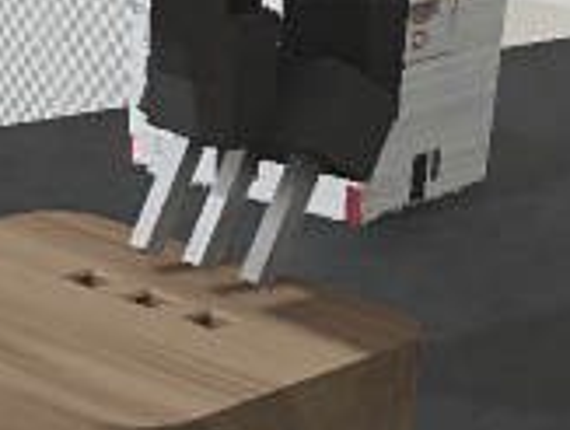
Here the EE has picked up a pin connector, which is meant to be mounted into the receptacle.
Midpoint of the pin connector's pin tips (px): (198, 267)
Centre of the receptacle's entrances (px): (150, 297)
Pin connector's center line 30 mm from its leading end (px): (278, 71)
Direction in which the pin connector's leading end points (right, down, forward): [-0.39, 0.92, 0.09]
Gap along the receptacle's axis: 4 mm
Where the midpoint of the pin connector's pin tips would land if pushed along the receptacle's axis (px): (197, 293)
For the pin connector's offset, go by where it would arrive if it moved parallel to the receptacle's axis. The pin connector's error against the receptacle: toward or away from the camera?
Away
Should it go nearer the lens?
Yes
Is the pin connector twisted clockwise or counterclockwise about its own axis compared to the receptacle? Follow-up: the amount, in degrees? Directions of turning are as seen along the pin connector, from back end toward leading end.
Clockwise, 6°
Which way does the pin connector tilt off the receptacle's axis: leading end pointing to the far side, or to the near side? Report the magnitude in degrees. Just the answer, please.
Near side, 23°
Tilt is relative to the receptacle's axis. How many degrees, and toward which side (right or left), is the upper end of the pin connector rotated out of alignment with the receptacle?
20° to the right
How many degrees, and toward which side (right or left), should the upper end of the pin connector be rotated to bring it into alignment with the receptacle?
20° to the left
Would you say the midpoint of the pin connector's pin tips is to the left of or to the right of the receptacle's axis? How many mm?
Right, 7 mm
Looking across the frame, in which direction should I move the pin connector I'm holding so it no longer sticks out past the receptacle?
To the left.
